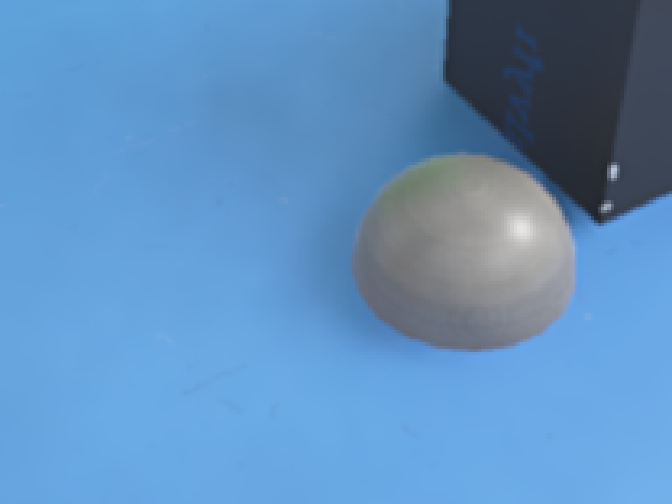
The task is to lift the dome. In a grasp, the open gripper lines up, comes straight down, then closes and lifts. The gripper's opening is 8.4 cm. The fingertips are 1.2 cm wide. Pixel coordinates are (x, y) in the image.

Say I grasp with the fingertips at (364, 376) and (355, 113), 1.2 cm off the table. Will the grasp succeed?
No.
